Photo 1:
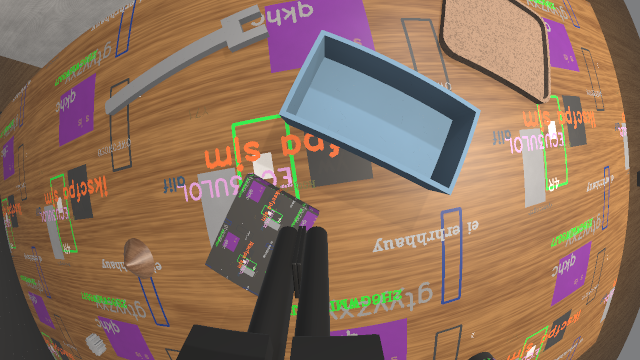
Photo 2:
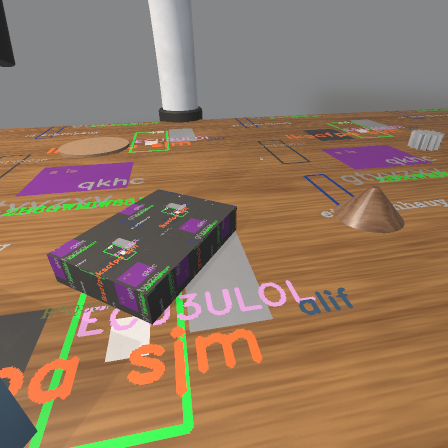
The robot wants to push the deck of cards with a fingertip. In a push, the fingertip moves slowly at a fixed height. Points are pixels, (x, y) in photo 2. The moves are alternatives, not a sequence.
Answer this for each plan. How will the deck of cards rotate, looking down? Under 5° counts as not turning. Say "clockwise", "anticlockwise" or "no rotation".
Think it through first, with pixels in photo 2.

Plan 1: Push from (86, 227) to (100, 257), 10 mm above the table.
Center of mass: (156, 239)
Looking along the push, its line passes 34 mm right of the center of mass.
Pushing on the right turns it counterclockwise.
Answer: anticlockwise

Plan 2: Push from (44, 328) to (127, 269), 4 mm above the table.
Center of mass: (156, 239)
Looking along the push, its line passes 1 mm right of the center of mass.
That leaves almost no lever to turn it.
Answer: no rotation
